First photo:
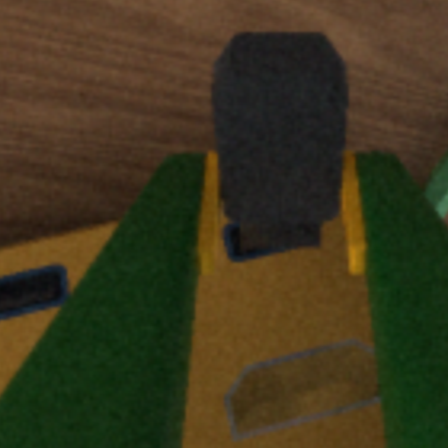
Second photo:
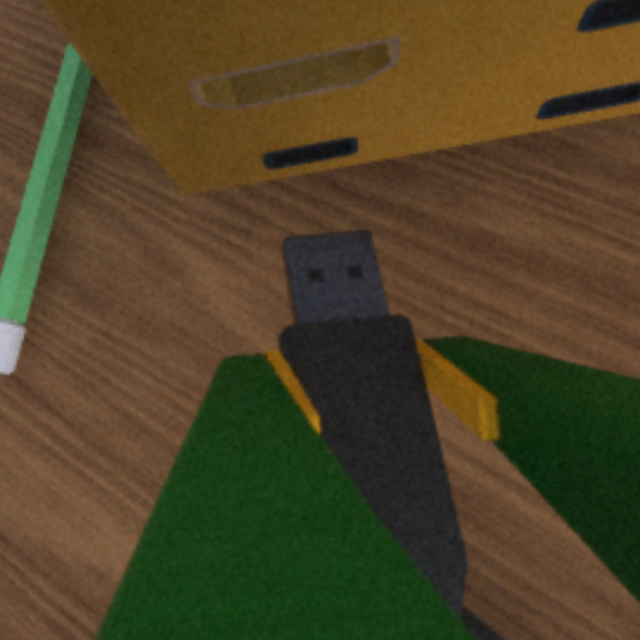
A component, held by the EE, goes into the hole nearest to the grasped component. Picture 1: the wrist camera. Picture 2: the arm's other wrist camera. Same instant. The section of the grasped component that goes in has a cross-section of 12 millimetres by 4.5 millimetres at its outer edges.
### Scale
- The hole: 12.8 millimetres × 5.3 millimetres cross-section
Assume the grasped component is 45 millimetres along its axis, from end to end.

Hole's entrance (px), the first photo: (267, 234)
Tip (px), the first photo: (281, 235)
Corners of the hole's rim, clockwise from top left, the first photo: (227, 229), (299, 212), (307, 239), (234, 257)
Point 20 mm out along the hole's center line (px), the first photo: (264, 174)
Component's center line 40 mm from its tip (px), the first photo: (279, 80)
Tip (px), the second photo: (324, 237)
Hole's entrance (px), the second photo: (310, 153)
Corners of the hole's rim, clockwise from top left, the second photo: (268, 155), (350, 139), (351, 152), (272, 167)
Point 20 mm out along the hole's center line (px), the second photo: (335, 276)
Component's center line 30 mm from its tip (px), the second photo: (370, 475)
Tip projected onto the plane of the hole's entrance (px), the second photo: (303, 132)
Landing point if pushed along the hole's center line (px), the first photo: (282, 281)
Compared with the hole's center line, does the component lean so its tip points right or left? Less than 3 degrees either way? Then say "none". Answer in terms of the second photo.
none
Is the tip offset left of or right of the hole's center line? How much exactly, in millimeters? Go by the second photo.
Left, 0.4 mm
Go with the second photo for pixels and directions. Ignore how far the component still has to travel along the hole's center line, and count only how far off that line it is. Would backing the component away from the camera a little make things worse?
No
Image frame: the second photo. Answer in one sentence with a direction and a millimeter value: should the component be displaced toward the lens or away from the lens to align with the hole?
It should be displaced 8.7 mm away from the lens.
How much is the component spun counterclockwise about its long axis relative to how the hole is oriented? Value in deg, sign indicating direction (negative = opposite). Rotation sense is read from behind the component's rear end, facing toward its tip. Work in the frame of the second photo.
-14
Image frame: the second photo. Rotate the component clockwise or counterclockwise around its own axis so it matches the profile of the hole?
Counterclockwise
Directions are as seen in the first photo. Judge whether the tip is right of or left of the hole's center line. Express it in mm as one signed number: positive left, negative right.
-2.2
